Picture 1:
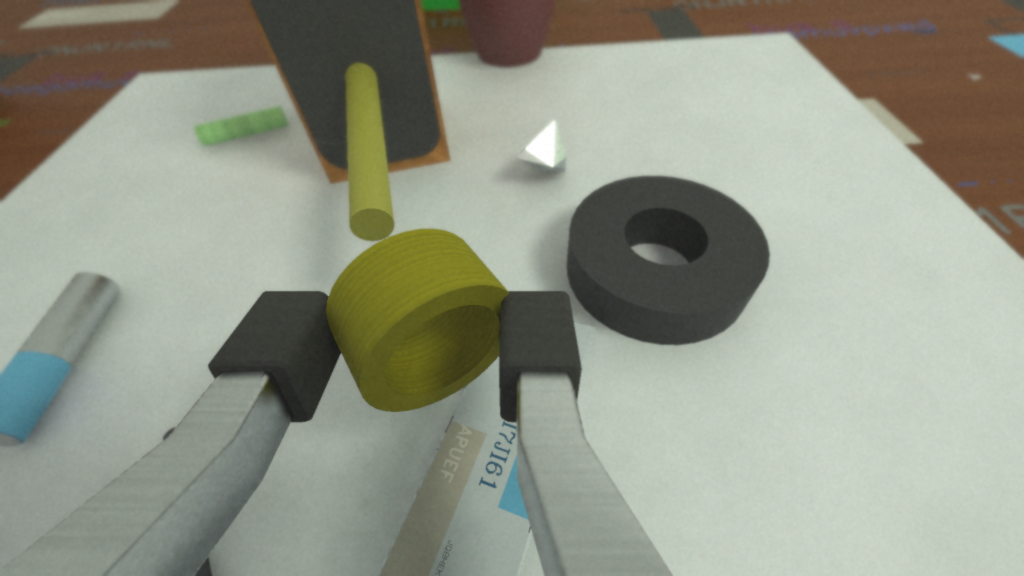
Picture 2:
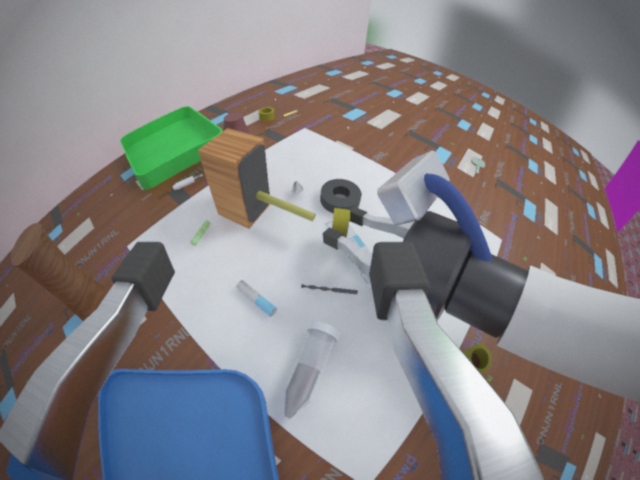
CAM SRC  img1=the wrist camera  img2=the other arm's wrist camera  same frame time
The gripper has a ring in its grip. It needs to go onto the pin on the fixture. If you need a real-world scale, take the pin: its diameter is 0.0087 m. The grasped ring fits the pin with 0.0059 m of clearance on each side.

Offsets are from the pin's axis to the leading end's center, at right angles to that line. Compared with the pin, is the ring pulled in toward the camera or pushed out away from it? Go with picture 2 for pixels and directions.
Pushed out

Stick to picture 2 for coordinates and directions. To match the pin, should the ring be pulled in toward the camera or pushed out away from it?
Pulled in

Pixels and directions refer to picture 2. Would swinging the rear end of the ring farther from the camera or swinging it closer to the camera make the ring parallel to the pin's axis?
closer

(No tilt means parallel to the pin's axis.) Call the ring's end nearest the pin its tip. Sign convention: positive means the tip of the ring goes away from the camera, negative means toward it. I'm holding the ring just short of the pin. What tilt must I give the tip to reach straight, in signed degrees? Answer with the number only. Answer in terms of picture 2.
12.5

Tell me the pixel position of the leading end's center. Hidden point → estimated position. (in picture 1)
(406, 293)

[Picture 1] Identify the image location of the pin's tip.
(372, 225)

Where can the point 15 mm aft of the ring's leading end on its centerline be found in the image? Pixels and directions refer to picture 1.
(445, 352)

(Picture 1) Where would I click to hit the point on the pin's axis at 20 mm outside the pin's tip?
(377, 301)

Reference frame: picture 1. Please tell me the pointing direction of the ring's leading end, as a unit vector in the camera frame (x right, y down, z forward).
[-0.56, -0.63, 0.54]

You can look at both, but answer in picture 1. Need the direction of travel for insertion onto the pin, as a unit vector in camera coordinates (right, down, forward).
[-0.25, -0.75, 0.61]

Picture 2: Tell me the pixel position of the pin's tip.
(313, 217)

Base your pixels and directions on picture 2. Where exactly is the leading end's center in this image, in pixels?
(332, 222)

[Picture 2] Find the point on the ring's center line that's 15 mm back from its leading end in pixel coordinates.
(347, 224)

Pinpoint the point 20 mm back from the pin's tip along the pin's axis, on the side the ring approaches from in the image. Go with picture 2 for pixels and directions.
(332, 225)

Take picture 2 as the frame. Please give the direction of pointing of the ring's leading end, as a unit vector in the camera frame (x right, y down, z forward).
[-0.99, -0.13, 0.03]

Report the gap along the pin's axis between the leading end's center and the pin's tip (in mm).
18.0 mm

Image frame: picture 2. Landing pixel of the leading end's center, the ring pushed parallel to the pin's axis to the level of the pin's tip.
(316, 215)

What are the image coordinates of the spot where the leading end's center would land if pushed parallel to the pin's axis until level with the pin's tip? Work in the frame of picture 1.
(398, 227)

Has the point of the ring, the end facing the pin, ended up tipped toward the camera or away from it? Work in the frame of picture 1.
Away from it

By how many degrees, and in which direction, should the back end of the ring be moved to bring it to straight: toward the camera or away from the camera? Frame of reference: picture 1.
4.0°, away from the camera
